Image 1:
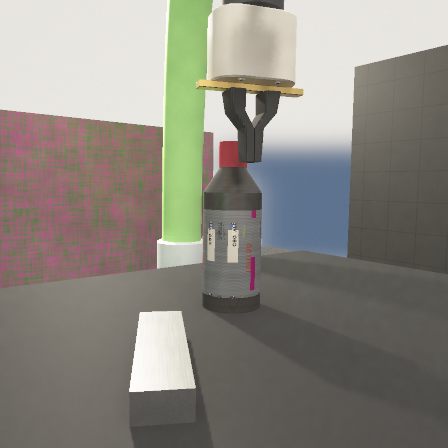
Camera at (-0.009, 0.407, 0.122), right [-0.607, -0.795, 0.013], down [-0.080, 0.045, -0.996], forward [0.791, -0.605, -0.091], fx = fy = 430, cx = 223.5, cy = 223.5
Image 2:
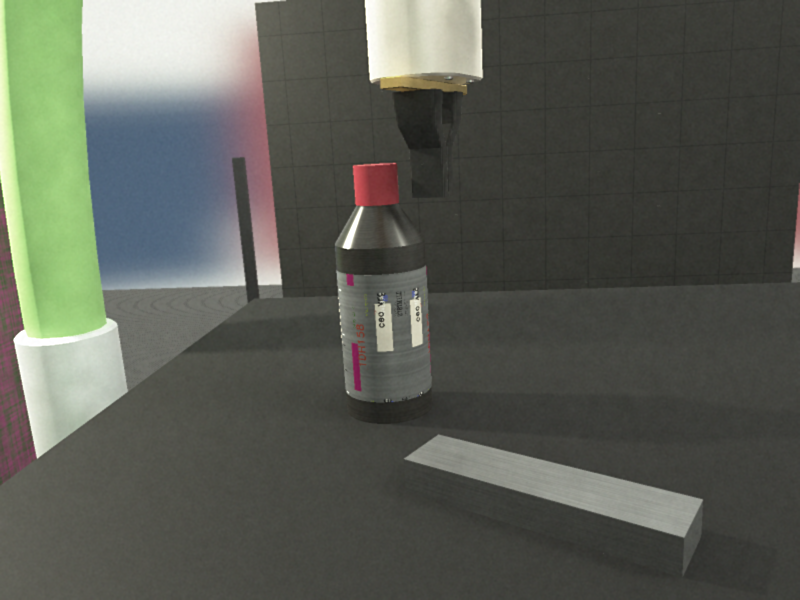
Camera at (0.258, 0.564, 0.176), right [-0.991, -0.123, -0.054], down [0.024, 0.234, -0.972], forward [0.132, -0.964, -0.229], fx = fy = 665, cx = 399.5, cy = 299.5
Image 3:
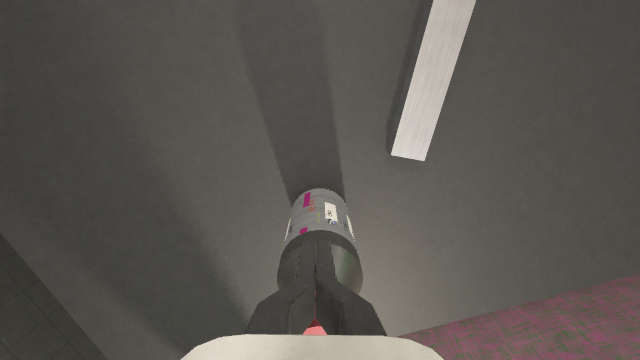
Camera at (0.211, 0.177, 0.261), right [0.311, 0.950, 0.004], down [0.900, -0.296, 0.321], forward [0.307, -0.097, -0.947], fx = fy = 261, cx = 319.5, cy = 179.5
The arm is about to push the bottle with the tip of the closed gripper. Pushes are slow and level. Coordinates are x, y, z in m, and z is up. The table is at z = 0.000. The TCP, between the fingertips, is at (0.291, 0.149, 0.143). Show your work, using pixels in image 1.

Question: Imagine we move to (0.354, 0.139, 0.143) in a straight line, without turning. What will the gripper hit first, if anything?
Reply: Path of the gripper's tip: (249, 162) to (216, 164)
Height above the table: 0.143 m to 0.143 m
After 0.013 m, a finger hits the bottle at (236, 153).
Answer: The bottle
